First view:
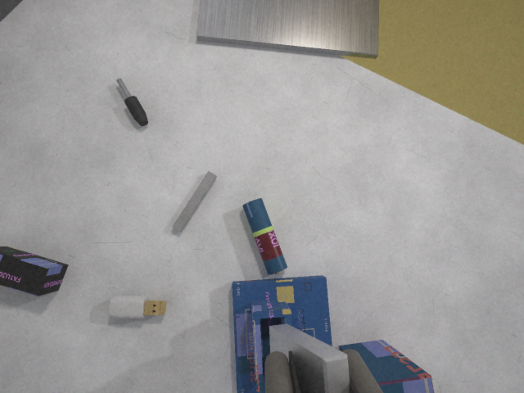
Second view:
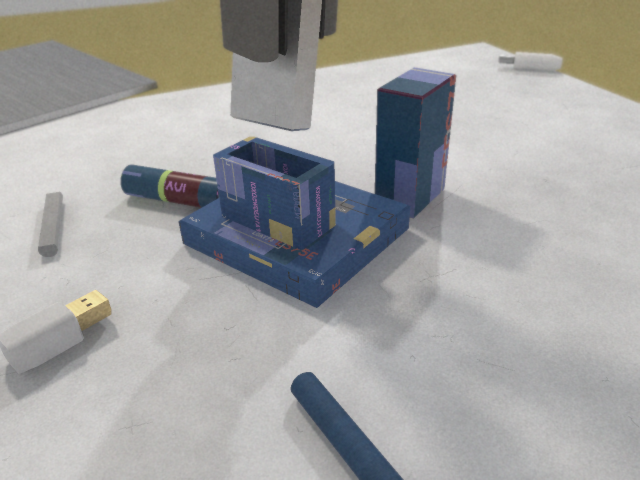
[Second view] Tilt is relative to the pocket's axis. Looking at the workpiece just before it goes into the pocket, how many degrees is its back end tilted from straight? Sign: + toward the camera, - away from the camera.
-14°
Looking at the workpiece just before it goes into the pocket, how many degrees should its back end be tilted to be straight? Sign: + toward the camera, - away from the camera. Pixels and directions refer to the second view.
+14°
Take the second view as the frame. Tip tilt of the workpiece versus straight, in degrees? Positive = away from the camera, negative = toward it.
-14°
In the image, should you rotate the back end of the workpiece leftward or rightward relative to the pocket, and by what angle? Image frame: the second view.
Leftward, 9°
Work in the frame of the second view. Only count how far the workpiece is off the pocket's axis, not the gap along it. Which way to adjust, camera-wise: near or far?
Near.
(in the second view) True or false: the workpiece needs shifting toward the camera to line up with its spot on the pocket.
True
